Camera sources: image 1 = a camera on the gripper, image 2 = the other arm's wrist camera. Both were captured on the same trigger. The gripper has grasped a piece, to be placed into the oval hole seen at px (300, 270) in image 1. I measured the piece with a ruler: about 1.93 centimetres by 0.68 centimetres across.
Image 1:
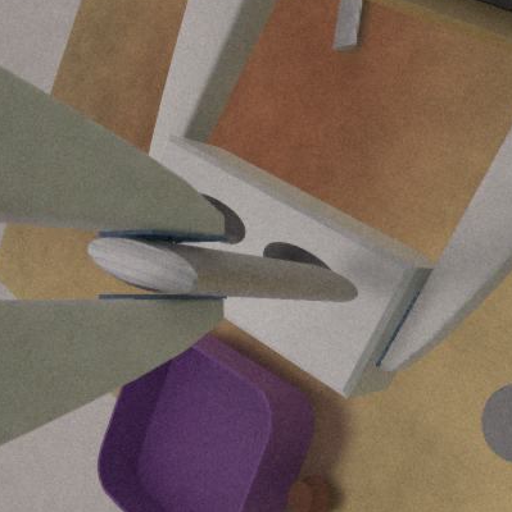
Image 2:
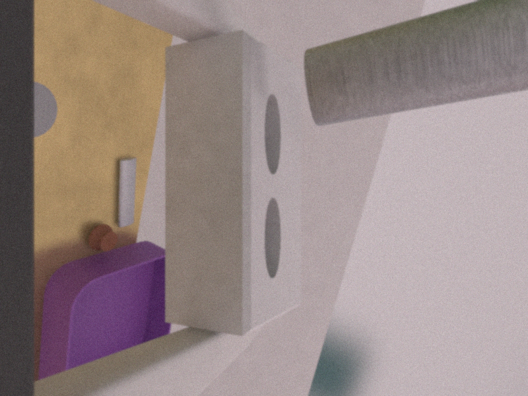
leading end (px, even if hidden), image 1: (317, 282)
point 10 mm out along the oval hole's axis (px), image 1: (279, 269)
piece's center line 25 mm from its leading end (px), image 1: (269, 277)
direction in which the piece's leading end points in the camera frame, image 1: [0.48, 0.01, 0.87]
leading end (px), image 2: (311, 88)
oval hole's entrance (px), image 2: (272, 134)
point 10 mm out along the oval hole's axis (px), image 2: (306, 131)
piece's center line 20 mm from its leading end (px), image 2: (390, 70)
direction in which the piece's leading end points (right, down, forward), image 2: [-0.84, 0.07, 0.54]
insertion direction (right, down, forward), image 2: [-0.88, 0.00, 0.48]
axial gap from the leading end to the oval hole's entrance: 12.1 mm
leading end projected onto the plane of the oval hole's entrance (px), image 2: (269, 94)
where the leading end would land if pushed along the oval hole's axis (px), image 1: (340, 282)
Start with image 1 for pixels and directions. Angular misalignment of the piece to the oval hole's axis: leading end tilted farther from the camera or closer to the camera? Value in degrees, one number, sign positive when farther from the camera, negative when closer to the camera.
5.1
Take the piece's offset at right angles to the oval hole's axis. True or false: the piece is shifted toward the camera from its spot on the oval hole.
True
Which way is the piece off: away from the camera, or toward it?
toward
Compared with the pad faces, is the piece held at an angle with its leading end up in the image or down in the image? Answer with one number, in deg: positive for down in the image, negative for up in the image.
1.5
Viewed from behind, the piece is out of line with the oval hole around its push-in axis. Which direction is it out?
Counterclockwise
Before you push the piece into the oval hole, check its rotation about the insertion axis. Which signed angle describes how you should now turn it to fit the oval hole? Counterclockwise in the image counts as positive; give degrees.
-11.9°
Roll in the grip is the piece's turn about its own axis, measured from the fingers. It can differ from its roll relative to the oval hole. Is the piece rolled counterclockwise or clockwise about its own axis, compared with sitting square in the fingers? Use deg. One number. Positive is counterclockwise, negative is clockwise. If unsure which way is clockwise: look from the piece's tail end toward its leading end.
-16.4
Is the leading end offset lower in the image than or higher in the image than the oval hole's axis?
lower
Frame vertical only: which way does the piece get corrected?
Toward the top
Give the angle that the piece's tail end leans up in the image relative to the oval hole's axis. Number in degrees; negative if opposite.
1.7
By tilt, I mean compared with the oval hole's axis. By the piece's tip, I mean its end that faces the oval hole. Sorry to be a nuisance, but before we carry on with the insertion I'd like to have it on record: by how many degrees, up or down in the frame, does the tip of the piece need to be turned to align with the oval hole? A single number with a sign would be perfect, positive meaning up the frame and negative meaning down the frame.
+1.7°
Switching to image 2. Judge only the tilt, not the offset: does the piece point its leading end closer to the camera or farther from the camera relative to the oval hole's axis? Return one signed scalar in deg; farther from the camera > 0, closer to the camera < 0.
2.8
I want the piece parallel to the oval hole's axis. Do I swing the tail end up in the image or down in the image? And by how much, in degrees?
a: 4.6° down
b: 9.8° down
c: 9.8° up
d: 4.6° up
a
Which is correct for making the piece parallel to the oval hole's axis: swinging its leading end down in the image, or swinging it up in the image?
up
